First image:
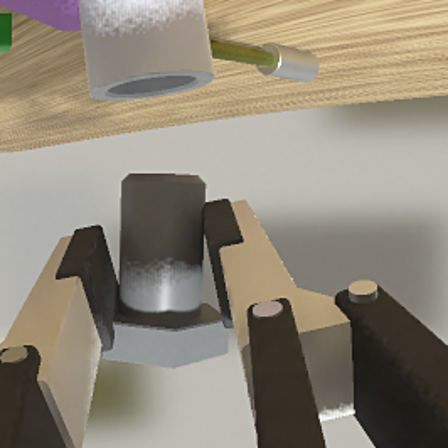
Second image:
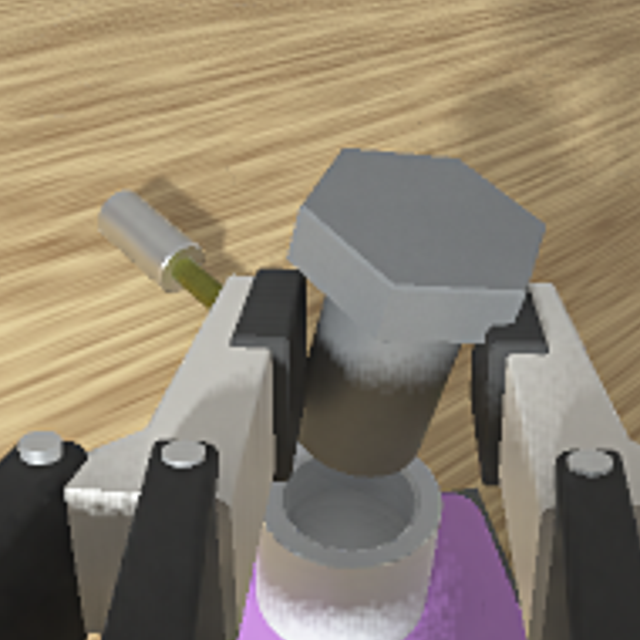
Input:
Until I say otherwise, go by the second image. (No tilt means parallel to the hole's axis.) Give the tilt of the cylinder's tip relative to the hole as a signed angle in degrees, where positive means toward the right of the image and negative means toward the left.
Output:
-10°
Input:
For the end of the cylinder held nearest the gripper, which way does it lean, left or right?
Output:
right
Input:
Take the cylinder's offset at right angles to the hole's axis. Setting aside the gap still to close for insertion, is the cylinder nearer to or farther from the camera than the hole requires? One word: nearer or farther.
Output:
nearer
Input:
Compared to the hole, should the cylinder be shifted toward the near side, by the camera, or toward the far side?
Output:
Toward the far side, 8.4 mm.
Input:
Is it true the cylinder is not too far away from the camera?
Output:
Yes
